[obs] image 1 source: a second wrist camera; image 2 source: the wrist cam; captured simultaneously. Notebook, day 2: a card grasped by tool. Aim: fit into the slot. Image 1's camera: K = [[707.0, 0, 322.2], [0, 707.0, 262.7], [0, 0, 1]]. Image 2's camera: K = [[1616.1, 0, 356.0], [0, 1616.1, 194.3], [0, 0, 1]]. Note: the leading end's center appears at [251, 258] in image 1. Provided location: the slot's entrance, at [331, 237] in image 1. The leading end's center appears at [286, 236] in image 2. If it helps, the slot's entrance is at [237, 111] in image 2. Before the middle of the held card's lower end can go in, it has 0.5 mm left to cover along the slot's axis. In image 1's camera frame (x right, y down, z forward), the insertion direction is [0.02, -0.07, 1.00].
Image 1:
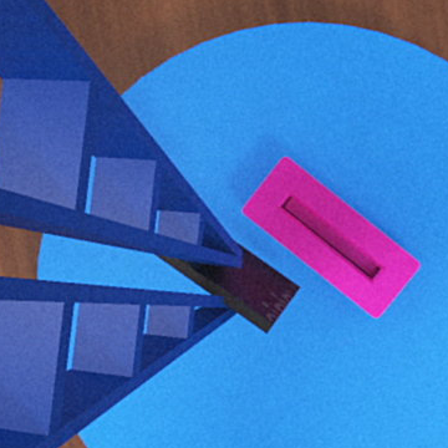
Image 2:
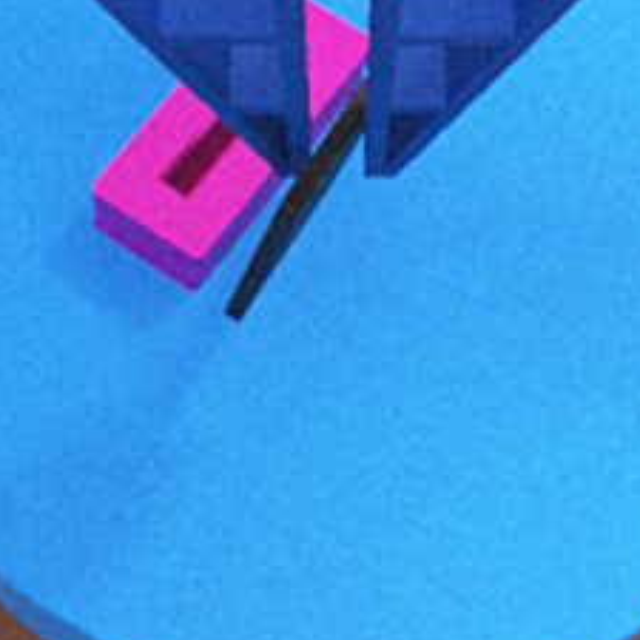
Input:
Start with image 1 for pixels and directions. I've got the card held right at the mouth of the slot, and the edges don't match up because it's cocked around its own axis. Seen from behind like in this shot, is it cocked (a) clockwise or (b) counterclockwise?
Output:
b

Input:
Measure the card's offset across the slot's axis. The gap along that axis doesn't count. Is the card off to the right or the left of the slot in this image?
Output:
The left

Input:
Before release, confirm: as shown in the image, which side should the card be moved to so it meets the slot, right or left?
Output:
Right

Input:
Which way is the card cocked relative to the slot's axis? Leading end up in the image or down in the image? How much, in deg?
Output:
6° up

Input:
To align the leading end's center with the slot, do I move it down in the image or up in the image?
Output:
up

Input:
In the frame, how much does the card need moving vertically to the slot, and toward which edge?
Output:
4.3 mm, toward the top edge

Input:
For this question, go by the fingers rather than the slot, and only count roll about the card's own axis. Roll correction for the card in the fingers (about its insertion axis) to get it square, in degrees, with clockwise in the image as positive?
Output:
-30°

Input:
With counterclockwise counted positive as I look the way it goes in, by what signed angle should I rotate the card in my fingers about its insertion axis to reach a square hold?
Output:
30°

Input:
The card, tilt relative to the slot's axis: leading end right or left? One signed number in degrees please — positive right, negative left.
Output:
5

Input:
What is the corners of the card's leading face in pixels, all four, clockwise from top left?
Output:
[208, 221], [300, 286], [295, 294], [202, 229]

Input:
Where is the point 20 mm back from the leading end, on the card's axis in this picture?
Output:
[228, 275]

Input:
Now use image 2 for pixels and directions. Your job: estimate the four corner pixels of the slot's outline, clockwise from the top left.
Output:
[286, 34], [307, 47], [186, 193], [164, 179]

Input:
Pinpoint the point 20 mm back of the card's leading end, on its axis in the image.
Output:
[325, 164]

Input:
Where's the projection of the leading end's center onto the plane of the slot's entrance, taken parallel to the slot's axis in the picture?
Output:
[286, 238]

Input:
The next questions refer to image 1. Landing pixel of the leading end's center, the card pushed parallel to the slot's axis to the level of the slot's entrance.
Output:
[252, 258]

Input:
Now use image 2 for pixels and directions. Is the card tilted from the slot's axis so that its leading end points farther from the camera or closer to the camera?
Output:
farther
